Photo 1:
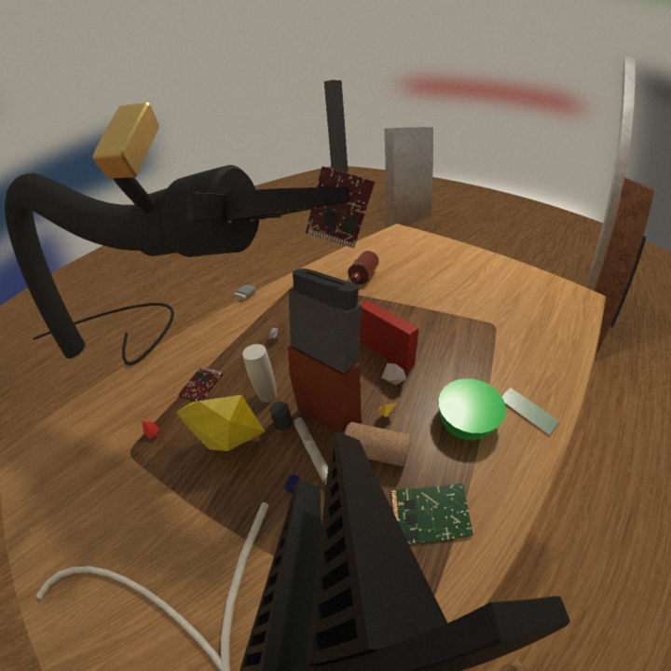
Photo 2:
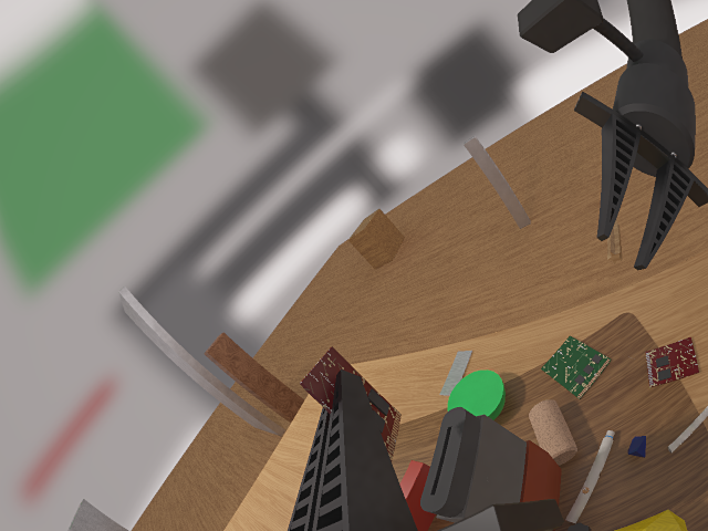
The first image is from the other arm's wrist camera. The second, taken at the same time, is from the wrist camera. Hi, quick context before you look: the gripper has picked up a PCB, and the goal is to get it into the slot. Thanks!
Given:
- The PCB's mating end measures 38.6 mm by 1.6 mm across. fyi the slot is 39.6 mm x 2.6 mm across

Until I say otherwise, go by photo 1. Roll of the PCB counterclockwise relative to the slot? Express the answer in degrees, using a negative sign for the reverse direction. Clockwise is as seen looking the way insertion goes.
27

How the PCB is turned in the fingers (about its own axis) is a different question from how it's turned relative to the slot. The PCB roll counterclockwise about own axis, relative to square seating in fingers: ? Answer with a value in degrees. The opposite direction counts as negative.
7

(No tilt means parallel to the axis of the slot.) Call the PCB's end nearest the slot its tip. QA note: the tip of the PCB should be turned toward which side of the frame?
Right

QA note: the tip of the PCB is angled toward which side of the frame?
Left

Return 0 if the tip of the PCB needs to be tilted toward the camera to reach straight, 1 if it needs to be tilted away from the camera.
0

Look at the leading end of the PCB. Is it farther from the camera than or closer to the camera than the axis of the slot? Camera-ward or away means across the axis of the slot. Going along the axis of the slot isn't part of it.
farther
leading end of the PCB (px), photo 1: [329, 240]
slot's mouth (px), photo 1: [324, 277]
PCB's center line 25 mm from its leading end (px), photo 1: [338, 209]
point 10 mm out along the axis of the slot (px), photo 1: [324, 265]
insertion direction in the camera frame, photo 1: [-0.04, 0.86, 0.51]
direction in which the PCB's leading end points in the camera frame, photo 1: [-0.25, 0.77, 0.59]
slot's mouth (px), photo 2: [441, 459]
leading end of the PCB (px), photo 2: [396, 437]
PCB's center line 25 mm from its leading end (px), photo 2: [360, 404]
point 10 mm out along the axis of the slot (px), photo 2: [429, 453]
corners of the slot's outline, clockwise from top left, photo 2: [447, 427], [451, 426], [434, 494], [430, 494]
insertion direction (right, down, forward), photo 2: [0.77, 0.63, 0.12]
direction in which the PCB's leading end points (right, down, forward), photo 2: [0.69, 0.72, -0.09]
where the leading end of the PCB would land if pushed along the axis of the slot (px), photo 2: [436, 458]
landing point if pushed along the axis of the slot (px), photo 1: [328, 276]

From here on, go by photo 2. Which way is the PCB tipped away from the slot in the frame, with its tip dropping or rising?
dropping
